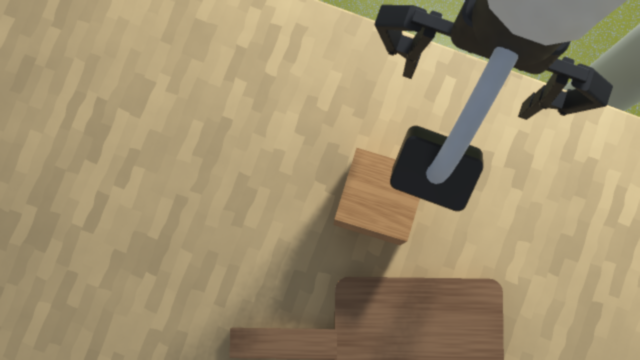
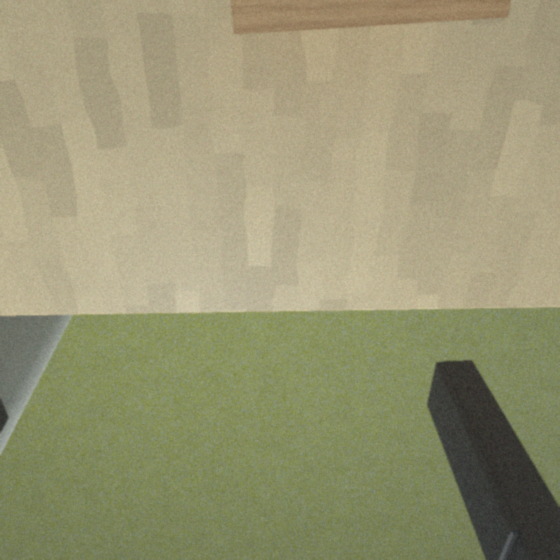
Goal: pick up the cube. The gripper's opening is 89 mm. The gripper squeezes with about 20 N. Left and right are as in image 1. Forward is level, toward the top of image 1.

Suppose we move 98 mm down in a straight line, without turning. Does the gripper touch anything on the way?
No.
